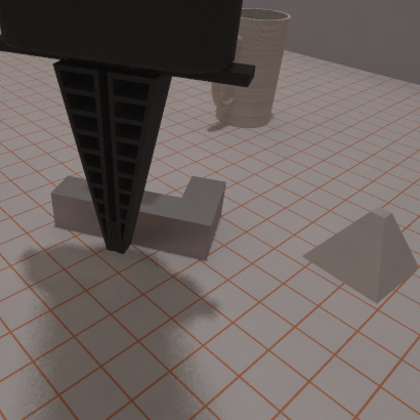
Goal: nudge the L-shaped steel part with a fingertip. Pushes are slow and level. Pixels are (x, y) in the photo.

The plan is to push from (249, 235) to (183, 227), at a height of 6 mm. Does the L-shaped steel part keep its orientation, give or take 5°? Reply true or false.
true
